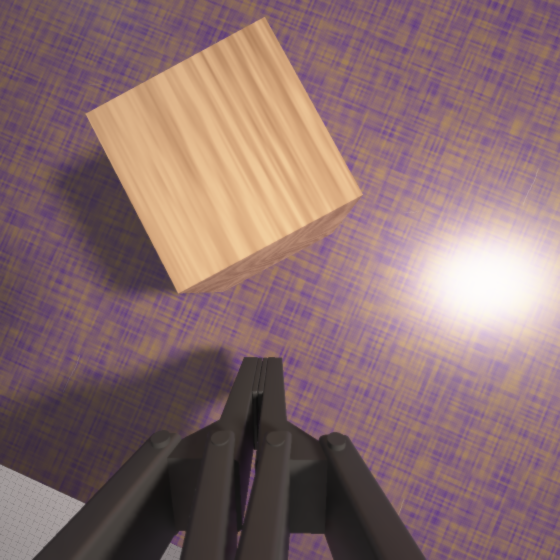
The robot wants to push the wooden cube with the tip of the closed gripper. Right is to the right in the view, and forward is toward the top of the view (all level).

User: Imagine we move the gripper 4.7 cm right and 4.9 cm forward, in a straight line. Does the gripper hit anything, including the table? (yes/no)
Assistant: no

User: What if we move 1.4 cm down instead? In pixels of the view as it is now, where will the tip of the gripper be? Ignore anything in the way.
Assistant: [265, 373]

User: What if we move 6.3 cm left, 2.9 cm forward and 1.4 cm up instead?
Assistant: [90, 314]

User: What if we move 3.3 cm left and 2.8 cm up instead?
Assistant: [153, 409]
